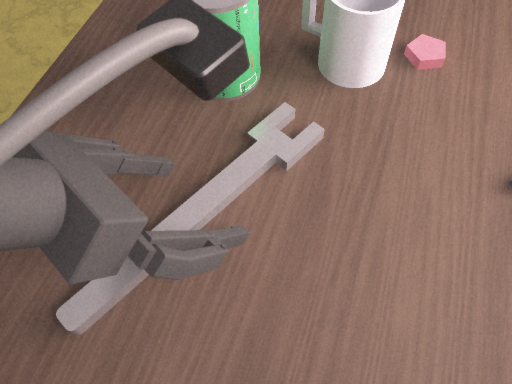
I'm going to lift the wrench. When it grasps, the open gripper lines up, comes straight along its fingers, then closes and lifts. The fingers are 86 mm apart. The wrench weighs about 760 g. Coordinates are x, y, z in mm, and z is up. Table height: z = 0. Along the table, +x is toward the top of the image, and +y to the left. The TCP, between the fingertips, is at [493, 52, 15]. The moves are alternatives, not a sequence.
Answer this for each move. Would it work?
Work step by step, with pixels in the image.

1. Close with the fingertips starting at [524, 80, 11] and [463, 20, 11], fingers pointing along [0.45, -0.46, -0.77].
Open fingertips: [175, 172] and [241, 233]
Their height above the table: 11 mm
Way in: clear.
The fingers overlap it by 9 mm from their tips.
Width at the pads: 22 mm
Once gripped, the pads press on it head-on.
Weight: about 760 g
Center of mass: [210, 200]
The pads can hold that.
Answer: Yes

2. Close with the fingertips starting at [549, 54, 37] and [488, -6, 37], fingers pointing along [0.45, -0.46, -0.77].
Open fingertips: [201, 131] and [271, 190]
Their height above the table: 37 mm
Way in: clear.
Between the pads: nothing. They close 25 mm short of it.
Answer: No

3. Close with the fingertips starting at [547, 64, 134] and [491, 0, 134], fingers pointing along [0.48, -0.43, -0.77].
Open fingertips: [168, 46] and [261, 106]
Their height above the table: 134 mm
Way in: clear.
Between the pads: nothing. They close 151 mm short of it.
Answer: No
